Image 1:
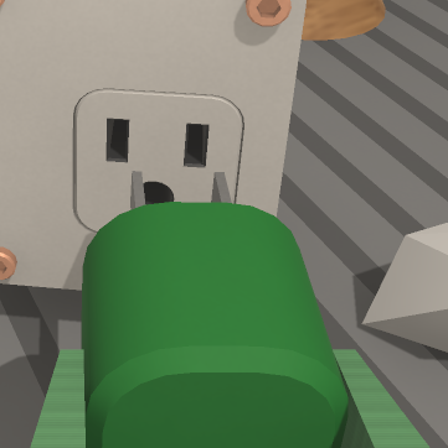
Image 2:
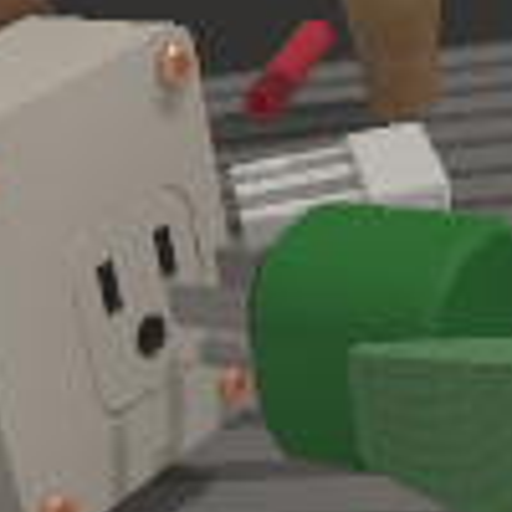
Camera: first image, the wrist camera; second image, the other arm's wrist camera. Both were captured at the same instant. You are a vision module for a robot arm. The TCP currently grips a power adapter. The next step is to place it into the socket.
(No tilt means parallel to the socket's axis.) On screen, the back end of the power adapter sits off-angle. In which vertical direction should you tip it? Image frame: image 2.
Down
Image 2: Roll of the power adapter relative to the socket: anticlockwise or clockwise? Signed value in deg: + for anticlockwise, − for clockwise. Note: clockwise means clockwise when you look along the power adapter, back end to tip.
-0.6
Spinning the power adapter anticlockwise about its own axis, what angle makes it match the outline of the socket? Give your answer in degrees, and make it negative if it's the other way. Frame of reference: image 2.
+0.6
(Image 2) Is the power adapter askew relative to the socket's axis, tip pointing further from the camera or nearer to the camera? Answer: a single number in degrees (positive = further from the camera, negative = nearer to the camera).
-6.1
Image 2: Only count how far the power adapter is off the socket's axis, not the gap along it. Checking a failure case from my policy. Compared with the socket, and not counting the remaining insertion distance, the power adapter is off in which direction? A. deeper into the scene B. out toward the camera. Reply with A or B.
A
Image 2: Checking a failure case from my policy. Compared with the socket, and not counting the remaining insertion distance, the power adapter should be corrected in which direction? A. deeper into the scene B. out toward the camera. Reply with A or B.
B
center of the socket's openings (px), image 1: (155, 169)
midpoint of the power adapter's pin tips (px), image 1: (174, 212)
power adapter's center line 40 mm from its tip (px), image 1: (206, 419)
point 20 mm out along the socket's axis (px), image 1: (149, 247)
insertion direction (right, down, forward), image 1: [0.12, -0.49, 0.86]
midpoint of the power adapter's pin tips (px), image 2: (199, 315)
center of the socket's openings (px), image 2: (144, 301)
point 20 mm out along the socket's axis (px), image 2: (246, 321)
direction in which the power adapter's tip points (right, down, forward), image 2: [-0.79, -0.18, 0.58]
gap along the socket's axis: 7.5 mm
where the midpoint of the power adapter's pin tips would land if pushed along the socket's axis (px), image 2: (162, 308)
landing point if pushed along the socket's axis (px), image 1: (175, 184)
